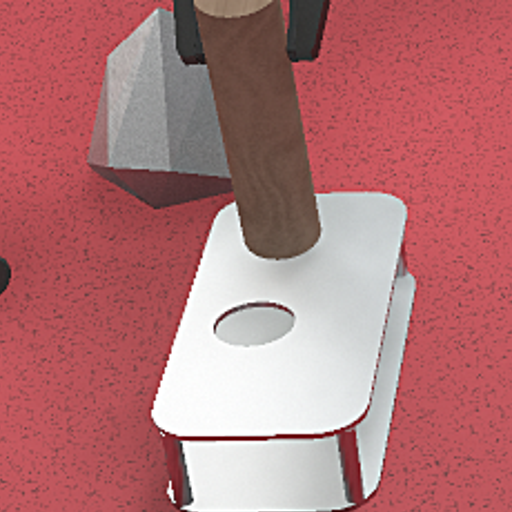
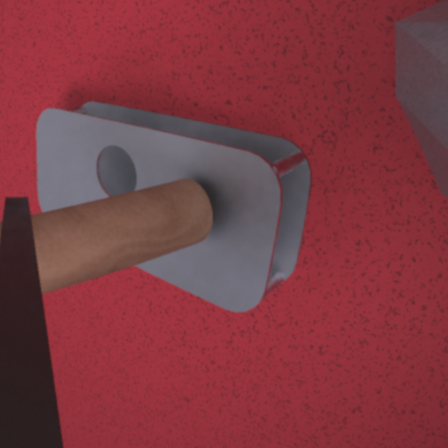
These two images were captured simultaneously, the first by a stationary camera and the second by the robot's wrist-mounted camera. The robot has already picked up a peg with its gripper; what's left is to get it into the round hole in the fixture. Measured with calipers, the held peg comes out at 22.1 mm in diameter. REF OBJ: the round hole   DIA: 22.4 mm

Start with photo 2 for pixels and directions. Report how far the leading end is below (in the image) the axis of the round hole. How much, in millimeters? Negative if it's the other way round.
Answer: 22.0
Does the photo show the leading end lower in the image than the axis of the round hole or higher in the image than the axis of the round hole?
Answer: lower
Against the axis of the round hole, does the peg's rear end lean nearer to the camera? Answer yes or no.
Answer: no
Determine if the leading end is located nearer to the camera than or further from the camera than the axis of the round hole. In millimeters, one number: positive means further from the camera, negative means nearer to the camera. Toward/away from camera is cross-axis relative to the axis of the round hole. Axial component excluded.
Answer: -32.9
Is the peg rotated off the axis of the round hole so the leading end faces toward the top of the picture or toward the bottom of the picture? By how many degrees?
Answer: down, 5 degrees
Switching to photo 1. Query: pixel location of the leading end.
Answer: [282, 233]
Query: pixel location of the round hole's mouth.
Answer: [254, 323]
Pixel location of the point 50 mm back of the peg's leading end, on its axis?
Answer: [254, 91]
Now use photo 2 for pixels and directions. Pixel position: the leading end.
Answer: [189, 211]
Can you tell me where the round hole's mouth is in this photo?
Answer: [115, 173]
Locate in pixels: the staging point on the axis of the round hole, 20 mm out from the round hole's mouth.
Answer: [77, 184]
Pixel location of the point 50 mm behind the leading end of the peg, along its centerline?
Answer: [57, 249]
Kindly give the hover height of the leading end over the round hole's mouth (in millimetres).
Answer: 4.7 mm
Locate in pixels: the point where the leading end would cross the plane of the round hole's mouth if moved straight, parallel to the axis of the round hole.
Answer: [197, 207]
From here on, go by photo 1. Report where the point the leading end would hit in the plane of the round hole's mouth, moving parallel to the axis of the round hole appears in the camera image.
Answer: [284, 248]
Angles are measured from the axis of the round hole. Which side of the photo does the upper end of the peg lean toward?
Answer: The left.
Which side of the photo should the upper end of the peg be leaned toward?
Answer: The right.
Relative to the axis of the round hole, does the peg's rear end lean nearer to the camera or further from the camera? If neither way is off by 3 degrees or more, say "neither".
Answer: nearer
